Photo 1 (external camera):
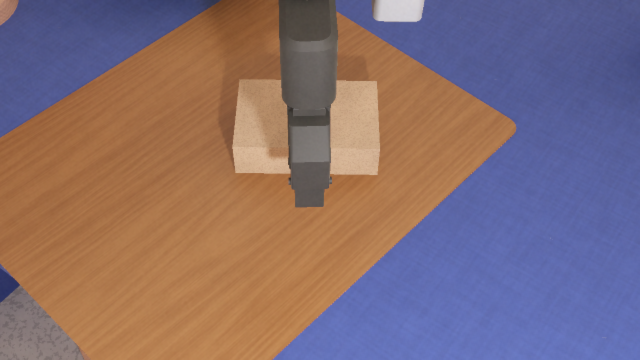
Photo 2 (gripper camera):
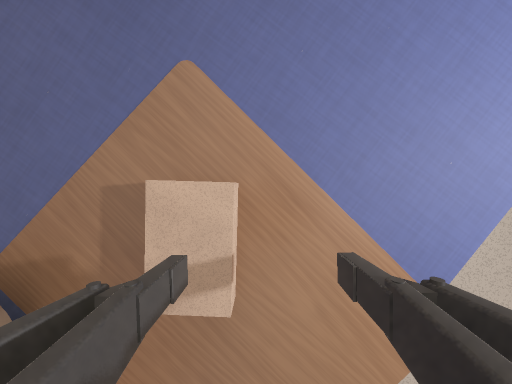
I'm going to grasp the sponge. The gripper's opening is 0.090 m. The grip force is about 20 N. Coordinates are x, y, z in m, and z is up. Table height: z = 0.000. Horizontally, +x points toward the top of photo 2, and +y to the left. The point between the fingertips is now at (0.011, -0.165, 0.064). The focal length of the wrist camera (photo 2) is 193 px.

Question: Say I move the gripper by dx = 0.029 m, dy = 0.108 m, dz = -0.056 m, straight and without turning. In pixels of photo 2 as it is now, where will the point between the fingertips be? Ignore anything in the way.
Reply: (141, 208)

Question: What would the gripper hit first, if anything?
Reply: The sponge

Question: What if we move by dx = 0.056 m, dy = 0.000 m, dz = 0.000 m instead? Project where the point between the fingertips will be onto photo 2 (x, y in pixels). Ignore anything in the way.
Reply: (261, 176)

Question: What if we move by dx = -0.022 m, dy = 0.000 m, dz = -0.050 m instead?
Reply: (261, 269)
